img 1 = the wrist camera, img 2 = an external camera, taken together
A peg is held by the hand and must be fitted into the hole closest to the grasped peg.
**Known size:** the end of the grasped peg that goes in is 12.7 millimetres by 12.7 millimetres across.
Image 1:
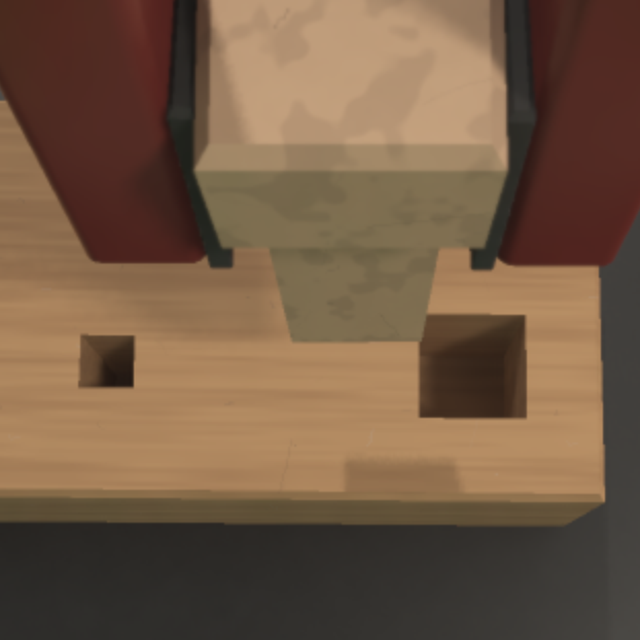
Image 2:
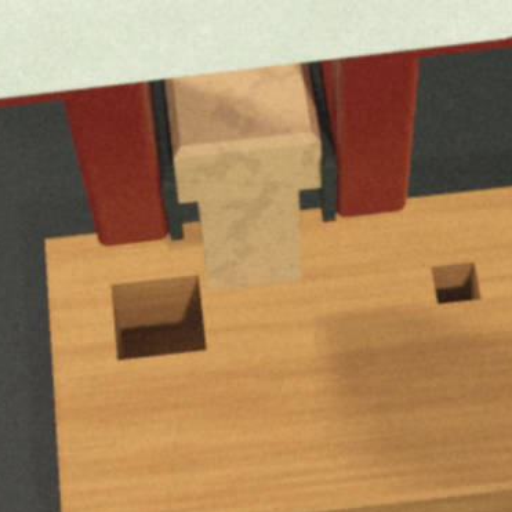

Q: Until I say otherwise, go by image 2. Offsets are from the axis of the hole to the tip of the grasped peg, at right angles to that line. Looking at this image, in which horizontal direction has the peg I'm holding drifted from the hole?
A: To the right.
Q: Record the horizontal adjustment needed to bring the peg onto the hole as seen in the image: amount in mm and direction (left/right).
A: 14 mm left
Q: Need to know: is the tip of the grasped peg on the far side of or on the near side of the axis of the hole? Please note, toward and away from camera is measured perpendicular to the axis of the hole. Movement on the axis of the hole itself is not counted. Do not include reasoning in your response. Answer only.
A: Near side
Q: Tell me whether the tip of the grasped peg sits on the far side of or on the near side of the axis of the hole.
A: Near side
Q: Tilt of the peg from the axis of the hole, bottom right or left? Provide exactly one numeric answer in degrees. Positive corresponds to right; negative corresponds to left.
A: -1
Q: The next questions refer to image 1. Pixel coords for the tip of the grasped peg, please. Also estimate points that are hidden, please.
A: [356, 279]
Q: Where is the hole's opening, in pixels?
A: [472, 365]
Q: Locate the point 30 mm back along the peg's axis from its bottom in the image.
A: [352, 77]
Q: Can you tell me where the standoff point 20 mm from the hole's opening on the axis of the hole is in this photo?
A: [501, 297]
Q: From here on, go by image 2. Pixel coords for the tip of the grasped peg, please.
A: [249, 247]
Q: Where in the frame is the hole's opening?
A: [158, 317]
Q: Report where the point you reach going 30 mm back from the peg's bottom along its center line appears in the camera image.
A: [240, 114]
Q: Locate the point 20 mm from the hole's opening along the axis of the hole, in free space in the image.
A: [145, 243]
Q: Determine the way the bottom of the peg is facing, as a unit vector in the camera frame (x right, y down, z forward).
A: [0.02, 0.51, 0.86]
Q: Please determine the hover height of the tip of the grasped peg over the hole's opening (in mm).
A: 19 mm
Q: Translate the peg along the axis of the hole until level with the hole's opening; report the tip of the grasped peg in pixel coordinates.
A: [255, 317]
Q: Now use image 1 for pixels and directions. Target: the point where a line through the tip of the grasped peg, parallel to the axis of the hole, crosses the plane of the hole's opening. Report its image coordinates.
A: [355, 348]
